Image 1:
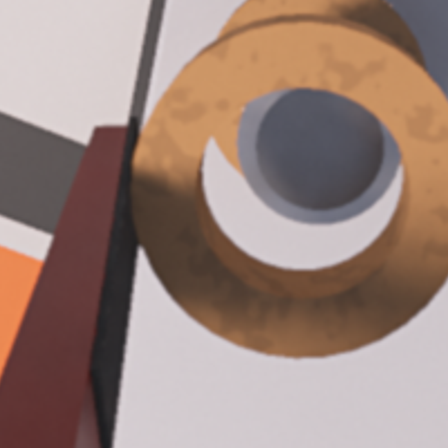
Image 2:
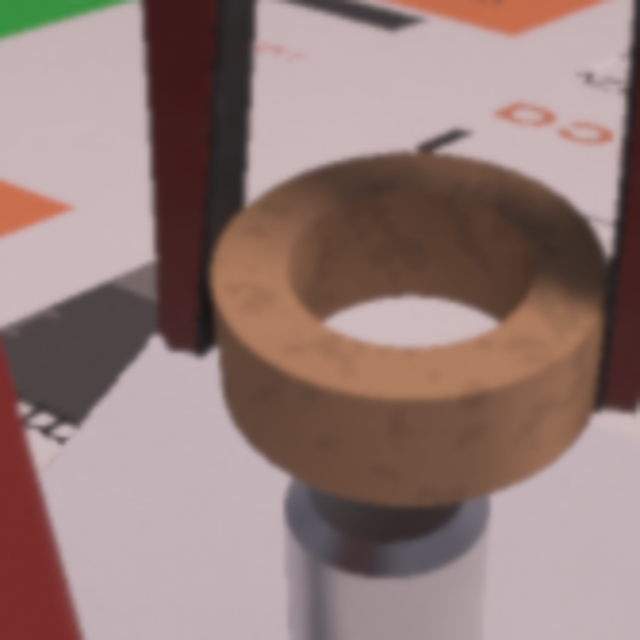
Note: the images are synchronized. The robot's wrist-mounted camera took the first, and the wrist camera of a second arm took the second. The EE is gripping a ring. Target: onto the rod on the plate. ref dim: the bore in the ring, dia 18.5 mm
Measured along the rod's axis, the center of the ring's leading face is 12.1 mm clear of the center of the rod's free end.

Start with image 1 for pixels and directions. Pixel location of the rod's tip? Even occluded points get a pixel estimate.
(320, 147)
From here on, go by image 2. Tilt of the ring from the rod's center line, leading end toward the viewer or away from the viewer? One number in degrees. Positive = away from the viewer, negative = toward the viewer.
0
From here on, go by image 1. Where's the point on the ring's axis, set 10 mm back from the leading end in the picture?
(303, 193)
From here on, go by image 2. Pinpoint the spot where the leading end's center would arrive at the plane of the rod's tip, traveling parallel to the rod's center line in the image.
(409, 486)
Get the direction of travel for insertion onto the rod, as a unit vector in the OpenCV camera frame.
[0.17, 0.77, 0.62]
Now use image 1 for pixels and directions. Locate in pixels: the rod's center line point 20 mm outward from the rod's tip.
(323, 185)
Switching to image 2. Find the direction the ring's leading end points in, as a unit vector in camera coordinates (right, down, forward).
[0.17, 0.77, 0.62]
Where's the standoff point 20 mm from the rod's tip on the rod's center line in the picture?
(387, 291)
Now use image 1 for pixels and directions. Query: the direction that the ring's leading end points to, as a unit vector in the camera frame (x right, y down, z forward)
[-0.01, -0.19, 0.98]
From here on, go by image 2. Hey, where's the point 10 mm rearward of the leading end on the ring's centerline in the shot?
(411, 270)
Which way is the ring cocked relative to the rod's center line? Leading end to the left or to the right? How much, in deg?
0°
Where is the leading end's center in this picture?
(410, 373)
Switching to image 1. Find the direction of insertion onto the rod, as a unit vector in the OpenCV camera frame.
[-0.01, -0.19, 0.98]
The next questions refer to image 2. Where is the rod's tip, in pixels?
(387, 485)
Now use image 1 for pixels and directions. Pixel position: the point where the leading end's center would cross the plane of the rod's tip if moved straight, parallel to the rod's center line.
(302, 150)
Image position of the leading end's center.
(302, 172)
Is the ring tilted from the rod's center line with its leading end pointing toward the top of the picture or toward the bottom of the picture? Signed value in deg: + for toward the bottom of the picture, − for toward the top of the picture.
0
